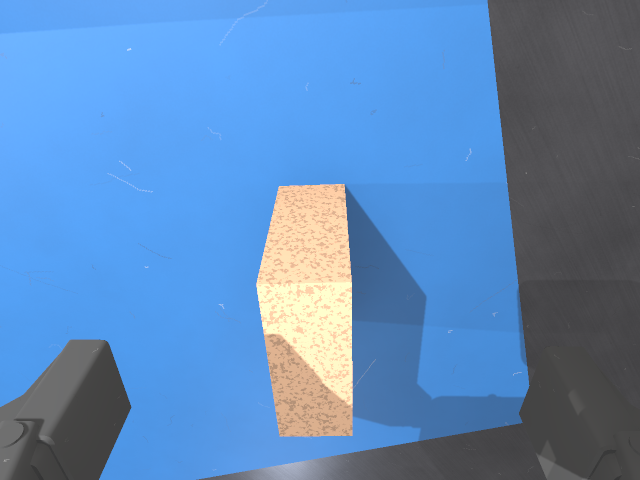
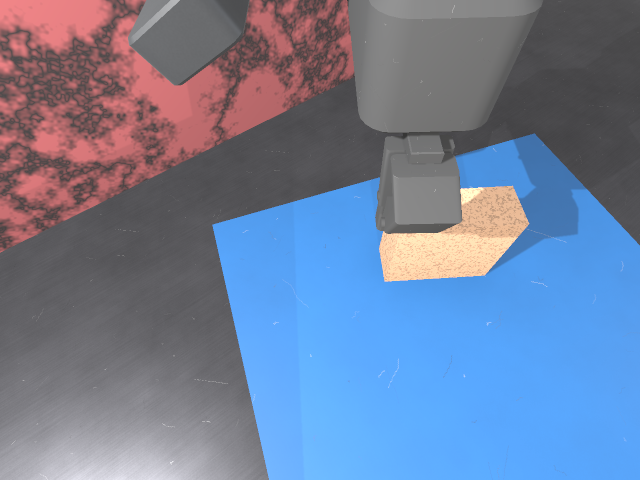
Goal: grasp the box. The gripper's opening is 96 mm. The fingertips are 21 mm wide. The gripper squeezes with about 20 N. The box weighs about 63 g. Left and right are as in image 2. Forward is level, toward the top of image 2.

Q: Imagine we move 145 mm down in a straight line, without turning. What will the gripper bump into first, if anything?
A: The box
